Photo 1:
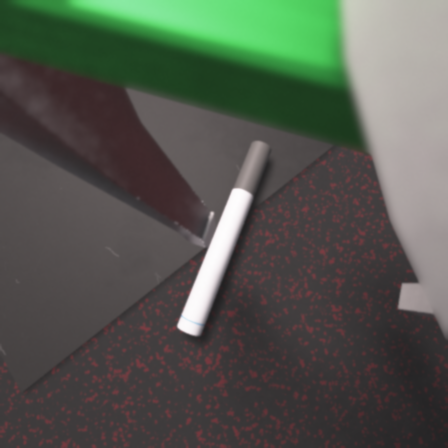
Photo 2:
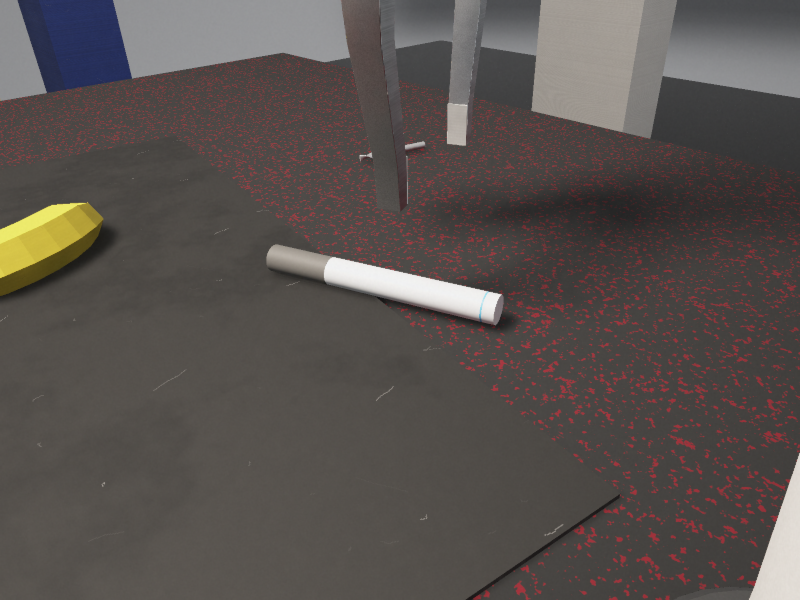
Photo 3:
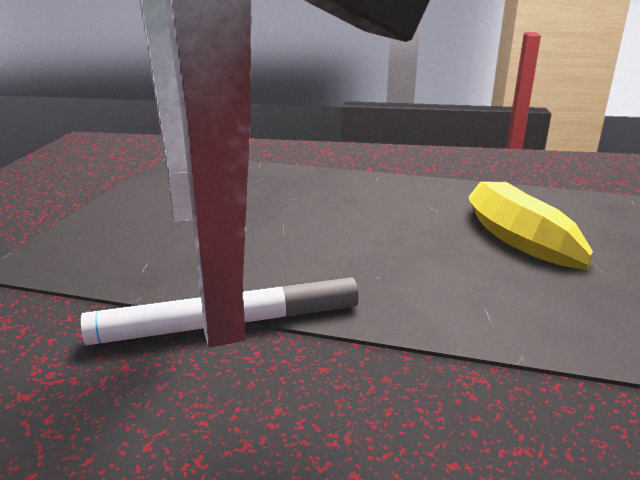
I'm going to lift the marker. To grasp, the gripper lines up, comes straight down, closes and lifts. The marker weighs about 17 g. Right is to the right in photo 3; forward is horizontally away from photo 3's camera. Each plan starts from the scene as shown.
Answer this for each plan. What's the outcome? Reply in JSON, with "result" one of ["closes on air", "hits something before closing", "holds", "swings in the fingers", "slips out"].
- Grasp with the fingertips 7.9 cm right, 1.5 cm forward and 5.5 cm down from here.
{"result": "hits something before closing"}
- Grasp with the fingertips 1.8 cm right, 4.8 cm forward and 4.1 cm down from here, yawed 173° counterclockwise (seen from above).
{"result": "closes on air"}
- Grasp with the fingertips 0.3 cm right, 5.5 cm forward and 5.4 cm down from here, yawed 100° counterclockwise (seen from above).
{"result": "hits something before closing"}
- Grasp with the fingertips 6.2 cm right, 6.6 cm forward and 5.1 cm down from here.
{"result": "holds"}
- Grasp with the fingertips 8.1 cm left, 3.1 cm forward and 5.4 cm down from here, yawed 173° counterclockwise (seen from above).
{"result": "closes on air"}
